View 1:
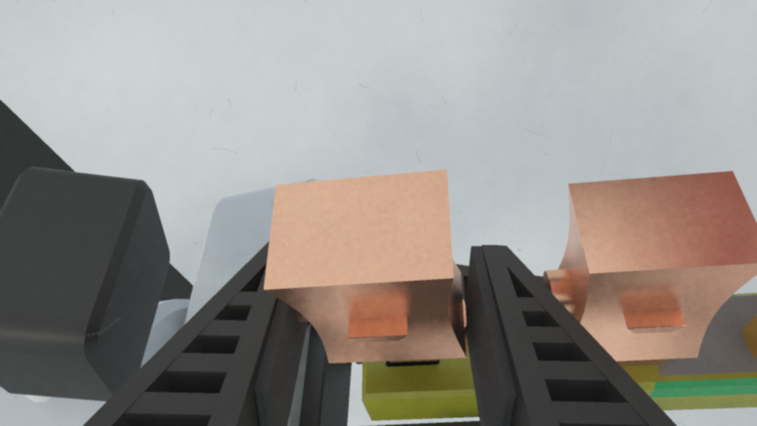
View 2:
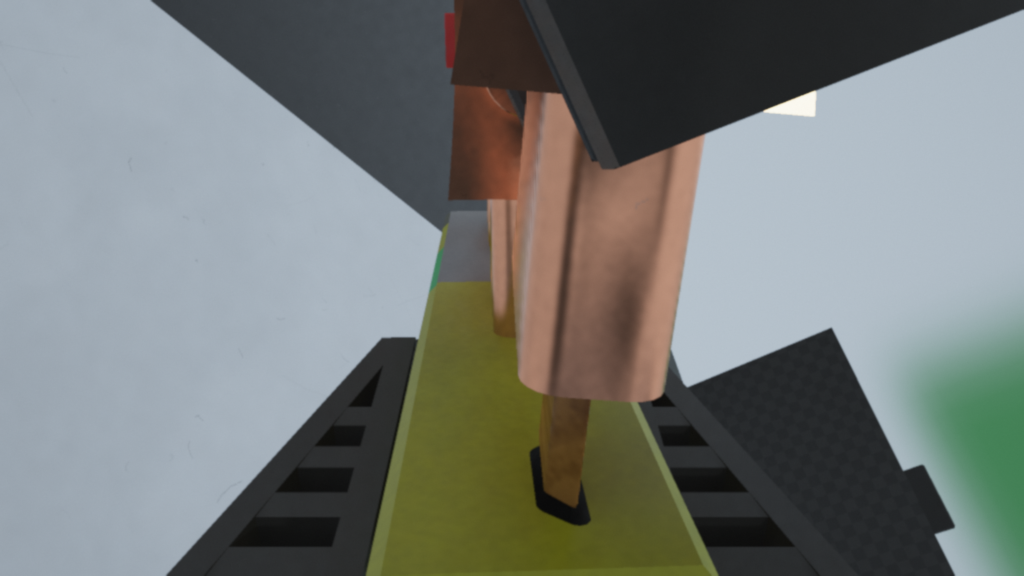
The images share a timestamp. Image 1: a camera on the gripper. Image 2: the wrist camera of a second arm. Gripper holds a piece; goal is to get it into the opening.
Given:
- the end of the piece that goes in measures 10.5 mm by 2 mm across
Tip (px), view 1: (413,357)
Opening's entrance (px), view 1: (412,358)
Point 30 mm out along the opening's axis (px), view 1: (397,294)
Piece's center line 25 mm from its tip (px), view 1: (396,317)
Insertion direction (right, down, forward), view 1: [0.13, 0.58, 0.80]
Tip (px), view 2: (555,464)
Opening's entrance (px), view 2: (556,476)
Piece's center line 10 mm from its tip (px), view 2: (571,326)
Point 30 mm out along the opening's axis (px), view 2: (559,7)
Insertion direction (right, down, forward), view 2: [0.01, 0.96, 0.27]
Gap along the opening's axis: 0.8 mm
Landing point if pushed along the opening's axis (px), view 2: (555,474)
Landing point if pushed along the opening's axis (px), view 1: (413,358)
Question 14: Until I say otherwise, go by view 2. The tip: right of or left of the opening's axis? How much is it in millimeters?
0.1 mm left
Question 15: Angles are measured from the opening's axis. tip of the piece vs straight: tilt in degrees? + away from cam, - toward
+2°
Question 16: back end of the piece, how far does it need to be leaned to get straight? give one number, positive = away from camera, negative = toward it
+2°
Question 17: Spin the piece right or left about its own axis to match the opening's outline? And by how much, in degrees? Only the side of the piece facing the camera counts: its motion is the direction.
1° right
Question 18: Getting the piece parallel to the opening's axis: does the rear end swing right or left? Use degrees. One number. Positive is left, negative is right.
6
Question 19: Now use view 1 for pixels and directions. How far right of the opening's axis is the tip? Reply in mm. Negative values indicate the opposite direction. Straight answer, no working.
0.3
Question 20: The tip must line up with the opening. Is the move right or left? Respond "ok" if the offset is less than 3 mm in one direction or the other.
ok
